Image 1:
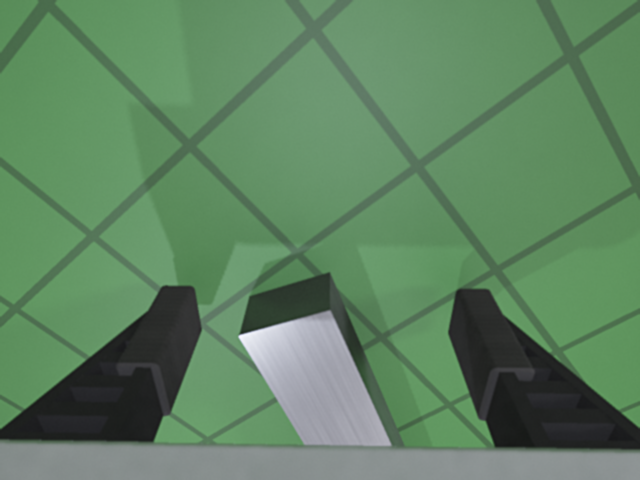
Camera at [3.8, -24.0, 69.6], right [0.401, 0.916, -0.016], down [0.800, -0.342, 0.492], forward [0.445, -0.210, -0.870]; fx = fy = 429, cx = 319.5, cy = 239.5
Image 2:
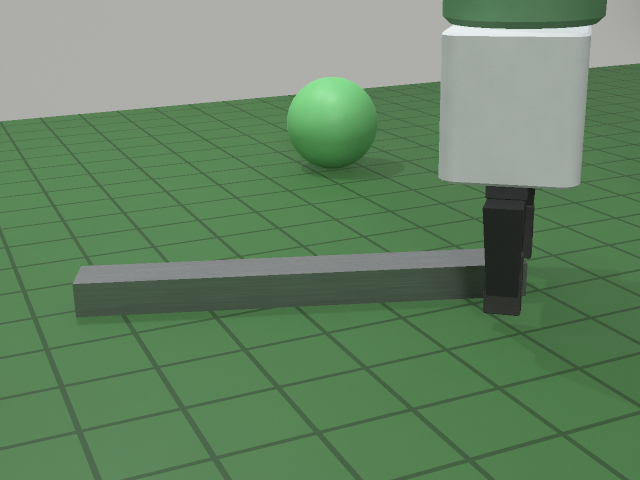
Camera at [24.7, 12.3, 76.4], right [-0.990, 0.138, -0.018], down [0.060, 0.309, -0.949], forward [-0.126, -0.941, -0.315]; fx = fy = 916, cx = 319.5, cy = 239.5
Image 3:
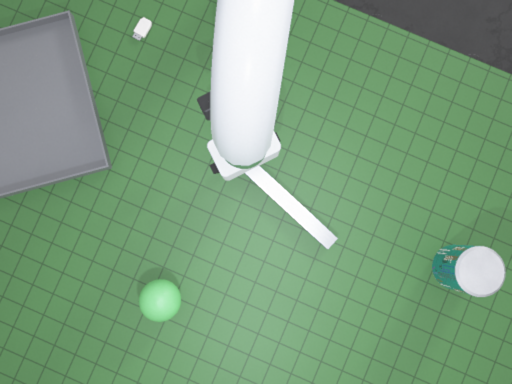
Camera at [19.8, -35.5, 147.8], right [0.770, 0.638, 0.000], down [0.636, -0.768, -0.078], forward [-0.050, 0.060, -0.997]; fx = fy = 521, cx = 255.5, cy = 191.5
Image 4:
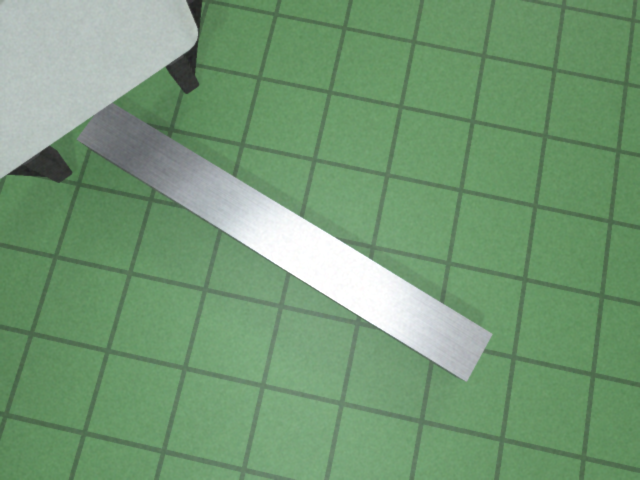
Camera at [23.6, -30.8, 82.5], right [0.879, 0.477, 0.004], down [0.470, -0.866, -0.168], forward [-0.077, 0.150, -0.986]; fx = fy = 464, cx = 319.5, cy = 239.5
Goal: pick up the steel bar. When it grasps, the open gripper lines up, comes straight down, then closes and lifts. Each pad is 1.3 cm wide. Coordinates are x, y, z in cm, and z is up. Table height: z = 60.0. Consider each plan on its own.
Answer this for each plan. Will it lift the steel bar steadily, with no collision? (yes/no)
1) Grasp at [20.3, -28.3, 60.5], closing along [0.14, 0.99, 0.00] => yes
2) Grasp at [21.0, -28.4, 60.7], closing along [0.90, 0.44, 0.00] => no
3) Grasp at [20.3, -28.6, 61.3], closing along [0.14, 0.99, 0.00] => yes
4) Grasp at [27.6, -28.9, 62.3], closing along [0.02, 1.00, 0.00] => no
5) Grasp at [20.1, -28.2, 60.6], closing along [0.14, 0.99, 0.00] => yes
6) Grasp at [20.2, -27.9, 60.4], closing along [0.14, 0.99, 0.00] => yes
